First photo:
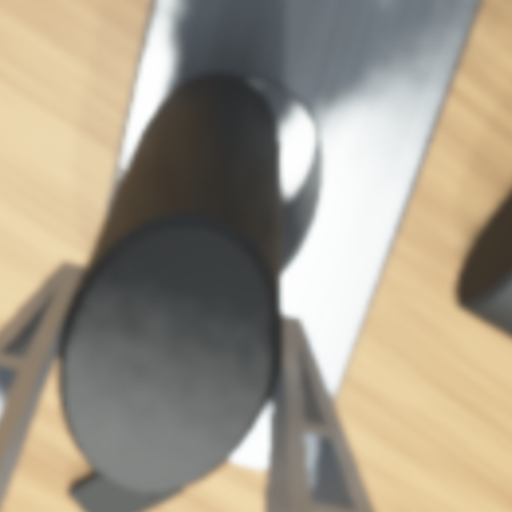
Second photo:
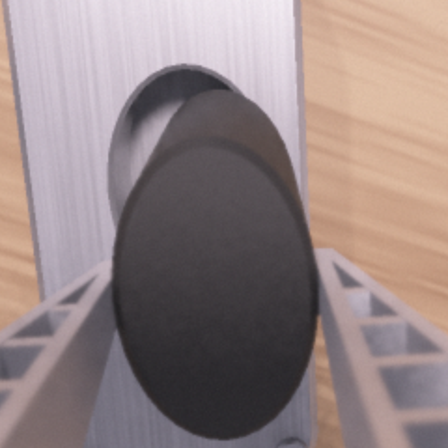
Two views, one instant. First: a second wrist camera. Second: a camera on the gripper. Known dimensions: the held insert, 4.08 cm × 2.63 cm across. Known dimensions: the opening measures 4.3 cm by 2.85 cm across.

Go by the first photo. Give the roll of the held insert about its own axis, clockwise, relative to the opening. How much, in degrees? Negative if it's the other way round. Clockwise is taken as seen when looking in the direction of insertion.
0

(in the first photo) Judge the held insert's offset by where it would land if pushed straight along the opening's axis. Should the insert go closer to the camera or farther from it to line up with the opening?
Farther

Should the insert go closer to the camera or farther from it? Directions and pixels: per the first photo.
Farther

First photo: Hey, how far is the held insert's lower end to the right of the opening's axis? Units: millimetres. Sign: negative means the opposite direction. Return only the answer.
-5
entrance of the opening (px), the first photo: (233, 198)
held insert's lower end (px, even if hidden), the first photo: (203, 184)
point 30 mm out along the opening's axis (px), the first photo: (223, 283)
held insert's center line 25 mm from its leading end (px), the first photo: (190, 252)
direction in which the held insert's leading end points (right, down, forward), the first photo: [0.01, -0.45, 0.89]
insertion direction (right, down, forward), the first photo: [0.01, -0.45, 0.89]
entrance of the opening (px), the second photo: (192, 190)
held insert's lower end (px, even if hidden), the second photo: (224, 203)
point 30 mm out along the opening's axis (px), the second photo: (182, 230)
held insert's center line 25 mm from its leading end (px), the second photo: (221, 238)
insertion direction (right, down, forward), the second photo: [-0.07, -0.29, 0.95]
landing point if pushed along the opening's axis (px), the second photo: (225, 200)
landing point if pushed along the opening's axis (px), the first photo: (204, 179)
